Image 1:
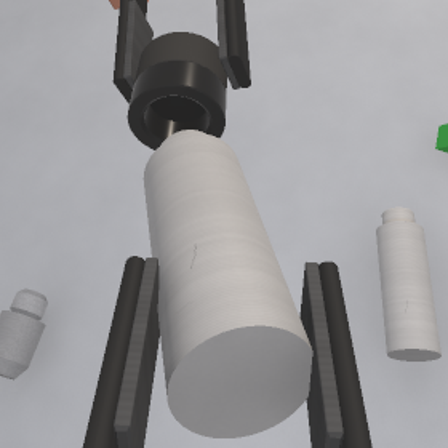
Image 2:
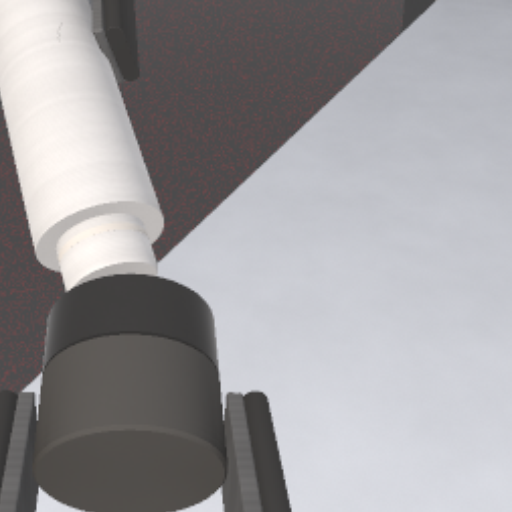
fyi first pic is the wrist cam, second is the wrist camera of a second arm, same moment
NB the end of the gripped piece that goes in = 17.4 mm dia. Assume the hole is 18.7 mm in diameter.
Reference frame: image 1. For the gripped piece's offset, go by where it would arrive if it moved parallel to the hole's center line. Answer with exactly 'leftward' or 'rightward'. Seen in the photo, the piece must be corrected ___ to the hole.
leftward
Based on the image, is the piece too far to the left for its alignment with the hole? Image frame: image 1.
No
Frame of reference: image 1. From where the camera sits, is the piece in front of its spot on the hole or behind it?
behind
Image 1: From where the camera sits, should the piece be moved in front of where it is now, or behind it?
in front
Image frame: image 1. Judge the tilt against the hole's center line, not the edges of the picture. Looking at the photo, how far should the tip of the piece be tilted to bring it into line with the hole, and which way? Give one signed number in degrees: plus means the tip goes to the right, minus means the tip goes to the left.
10°
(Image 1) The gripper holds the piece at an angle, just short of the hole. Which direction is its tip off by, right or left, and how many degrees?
Left, 10 degrees
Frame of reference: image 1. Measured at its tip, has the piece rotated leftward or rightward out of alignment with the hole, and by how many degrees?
Leftward, 10°
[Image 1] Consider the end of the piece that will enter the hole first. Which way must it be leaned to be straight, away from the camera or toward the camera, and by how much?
Toward the camera, 17°
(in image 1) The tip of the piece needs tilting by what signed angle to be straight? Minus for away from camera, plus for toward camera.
+17°
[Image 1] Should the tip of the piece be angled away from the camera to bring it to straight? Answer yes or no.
no
